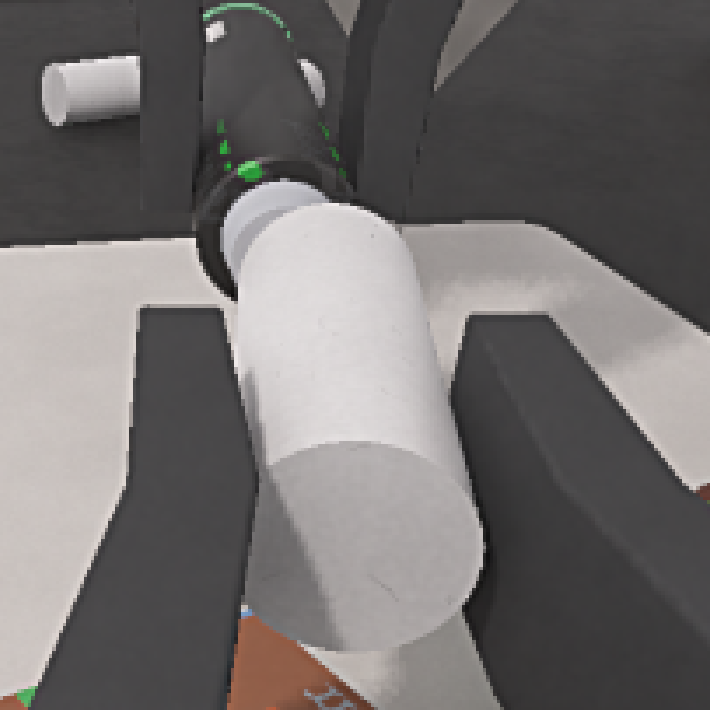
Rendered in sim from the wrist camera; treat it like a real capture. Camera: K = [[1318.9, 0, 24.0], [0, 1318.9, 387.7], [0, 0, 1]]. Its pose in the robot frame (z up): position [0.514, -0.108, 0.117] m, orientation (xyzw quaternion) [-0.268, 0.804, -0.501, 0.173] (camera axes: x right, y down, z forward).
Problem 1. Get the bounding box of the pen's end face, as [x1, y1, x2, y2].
[271, 258, 309, 293]
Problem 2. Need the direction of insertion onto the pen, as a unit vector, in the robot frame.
[0.53, -0.85, 0.02]
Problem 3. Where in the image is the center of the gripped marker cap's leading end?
[326, 284]
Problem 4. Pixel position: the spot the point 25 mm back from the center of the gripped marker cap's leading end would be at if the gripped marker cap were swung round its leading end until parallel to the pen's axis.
[357, 385]
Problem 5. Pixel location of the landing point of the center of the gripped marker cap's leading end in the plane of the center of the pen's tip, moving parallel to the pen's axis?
[313, 245]
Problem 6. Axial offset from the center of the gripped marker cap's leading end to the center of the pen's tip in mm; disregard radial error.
12.4 mm
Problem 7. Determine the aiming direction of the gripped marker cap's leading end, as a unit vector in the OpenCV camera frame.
[0.16, -0.45, 0.88]
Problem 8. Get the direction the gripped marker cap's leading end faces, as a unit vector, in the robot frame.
[0.46, -0.89, 0.02]
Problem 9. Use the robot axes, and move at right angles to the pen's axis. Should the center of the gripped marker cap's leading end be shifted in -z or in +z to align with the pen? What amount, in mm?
4.1 mm -z
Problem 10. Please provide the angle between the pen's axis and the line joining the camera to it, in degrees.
23
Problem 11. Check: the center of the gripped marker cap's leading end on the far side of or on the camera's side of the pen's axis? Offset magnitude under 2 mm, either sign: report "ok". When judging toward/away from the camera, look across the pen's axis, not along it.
camera's side
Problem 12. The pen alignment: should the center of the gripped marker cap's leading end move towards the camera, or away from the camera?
away
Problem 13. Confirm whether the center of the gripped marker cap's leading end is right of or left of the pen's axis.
right
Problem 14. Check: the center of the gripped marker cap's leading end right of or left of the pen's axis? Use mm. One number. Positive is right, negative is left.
3.6
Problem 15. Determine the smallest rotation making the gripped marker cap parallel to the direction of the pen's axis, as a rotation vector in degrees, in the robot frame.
[0, 0, 5]
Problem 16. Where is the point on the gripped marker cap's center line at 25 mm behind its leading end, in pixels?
[335, 386]
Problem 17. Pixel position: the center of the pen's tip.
[290, 276]
